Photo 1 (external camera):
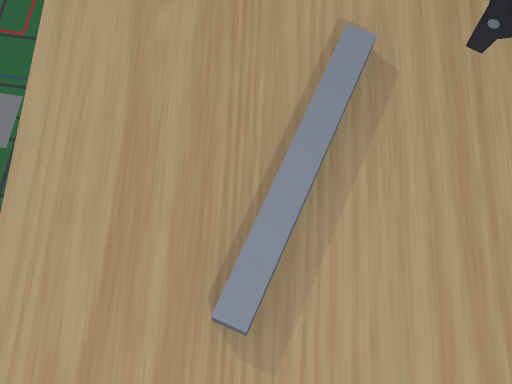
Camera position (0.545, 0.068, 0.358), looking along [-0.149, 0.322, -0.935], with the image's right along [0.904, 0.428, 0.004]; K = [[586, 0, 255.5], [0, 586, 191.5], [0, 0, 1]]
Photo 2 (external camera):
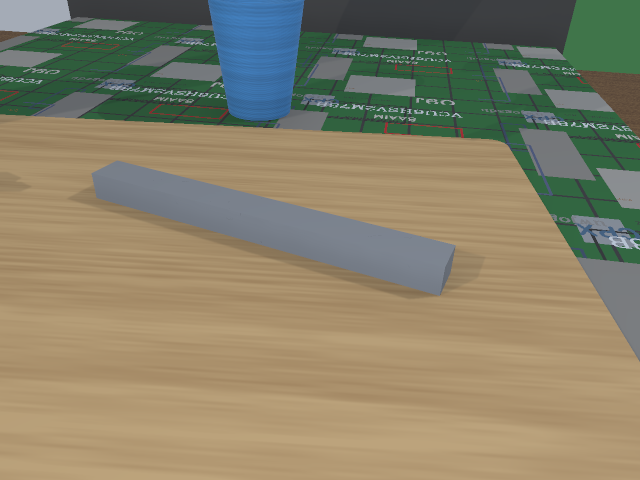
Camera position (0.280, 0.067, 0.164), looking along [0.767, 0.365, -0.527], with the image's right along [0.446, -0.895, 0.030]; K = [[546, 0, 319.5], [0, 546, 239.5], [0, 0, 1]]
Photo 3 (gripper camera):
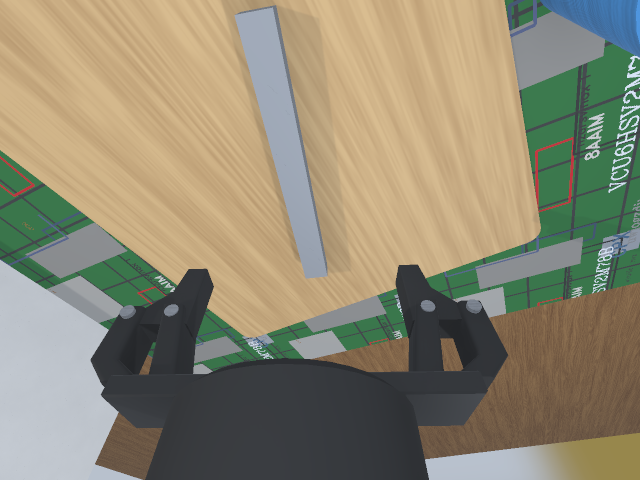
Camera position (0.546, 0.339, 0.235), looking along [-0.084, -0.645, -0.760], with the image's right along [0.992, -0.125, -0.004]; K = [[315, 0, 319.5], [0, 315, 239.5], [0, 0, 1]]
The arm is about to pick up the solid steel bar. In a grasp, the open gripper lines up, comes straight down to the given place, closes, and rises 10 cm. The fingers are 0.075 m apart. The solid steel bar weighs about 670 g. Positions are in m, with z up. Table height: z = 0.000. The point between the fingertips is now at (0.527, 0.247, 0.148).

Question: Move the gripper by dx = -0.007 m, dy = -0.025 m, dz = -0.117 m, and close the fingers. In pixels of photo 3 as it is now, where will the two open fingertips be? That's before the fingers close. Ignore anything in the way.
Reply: (255, 183) and (357, 181)

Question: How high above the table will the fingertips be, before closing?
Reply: 0.031 m

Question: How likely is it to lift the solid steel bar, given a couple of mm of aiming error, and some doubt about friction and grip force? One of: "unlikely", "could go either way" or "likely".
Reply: unlikely

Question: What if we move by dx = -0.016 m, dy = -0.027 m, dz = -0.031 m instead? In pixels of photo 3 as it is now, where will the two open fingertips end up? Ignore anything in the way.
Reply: (215, 271) and (354, 268)

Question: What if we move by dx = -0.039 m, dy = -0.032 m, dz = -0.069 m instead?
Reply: (198, 237) and (314, 234)

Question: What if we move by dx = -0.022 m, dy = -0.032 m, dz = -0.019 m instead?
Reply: (201, 296) and (345, 294)

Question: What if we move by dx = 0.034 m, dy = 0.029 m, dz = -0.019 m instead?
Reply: (284, 183) and (482, 178)

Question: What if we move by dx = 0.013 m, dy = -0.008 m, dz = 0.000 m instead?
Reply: (246, 288) and (426, 285)

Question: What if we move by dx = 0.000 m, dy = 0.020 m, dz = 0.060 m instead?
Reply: (106, 421) and (450, 419)

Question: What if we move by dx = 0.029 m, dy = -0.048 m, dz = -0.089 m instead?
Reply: (307, 228) and (414, 225)

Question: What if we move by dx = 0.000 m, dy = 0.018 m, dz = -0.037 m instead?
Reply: (218, 192) and (383, 188)
